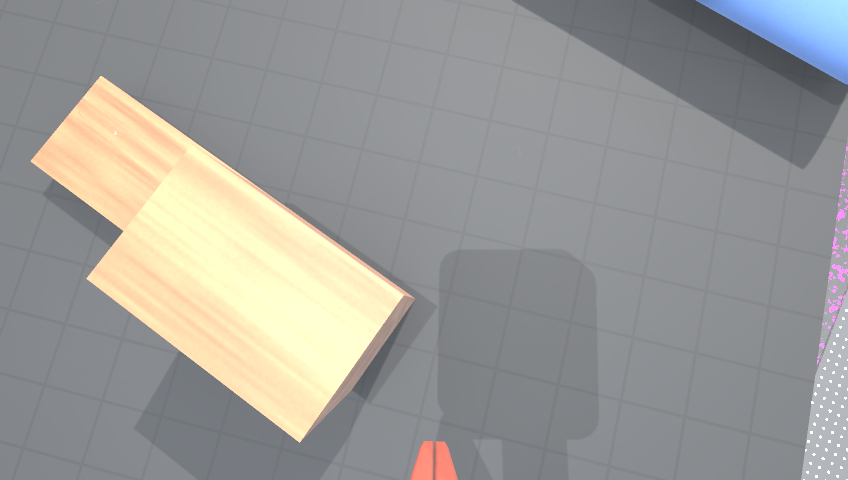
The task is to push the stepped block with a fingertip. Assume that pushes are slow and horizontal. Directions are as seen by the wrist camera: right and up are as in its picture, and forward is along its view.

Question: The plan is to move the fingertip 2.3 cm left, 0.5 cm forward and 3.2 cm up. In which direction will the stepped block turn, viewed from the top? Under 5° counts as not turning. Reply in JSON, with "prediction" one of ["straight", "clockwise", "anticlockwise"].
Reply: {"prediction": "anticlockwise"}
